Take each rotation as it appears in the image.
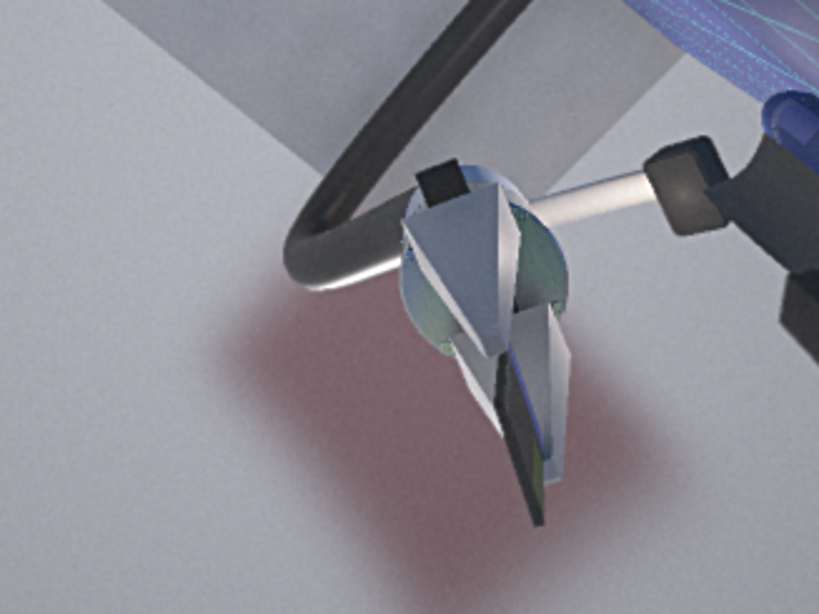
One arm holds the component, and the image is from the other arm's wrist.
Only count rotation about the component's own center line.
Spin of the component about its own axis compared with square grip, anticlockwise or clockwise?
clockwise
